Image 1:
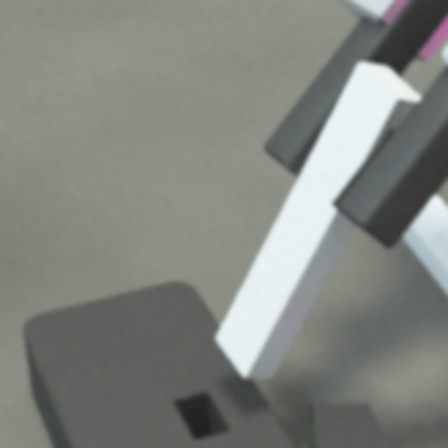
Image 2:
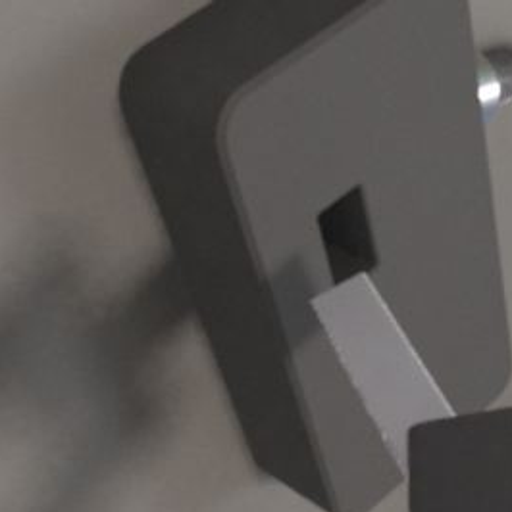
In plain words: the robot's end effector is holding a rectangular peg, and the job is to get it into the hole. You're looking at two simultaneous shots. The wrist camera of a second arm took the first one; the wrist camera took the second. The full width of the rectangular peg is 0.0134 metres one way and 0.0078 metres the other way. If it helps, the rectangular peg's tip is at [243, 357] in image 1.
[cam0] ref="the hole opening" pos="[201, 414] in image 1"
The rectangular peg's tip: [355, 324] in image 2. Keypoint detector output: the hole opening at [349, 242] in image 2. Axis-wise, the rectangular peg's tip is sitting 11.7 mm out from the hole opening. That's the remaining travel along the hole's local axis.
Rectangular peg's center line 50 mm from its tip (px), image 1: [346, 166]
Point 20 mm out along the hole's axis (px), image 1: [198, 344]
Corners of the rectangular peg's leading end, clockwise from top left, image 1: [215, 337], [242, 338], [272, 377], [244, 377]
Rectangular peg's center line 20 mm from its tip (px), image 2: [406, 411]
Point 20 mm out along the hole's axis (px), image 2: [455, 292]
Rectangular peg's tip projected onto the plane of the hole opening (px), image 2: [296, 293]
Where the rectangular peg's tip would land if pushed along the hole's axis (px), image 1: [244, 397]
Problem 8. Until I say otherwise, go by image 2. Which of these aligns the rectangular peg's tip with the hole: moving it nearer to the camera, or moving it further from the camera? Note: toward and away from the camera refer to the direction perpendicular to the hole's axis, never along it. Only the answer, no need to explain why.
Further
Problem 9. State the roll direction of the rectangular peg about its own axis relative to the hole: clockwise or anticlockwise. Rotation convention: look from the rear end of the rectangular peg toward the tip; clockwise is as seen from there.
Anticlockwise
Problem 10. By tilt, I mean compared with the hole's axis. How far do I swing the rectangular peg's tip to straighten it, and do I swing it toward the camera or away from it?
19°, toward the camera
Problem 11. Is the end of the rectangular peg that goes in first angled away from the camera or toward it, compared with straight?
away
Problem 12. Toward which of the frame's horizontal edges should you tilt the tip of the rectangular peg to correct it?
Toward the bottom edge
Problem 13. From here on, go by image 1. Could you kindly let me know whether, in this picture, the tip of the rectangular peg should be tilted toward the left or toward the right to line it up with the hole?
The tip should be tilted toward the right.
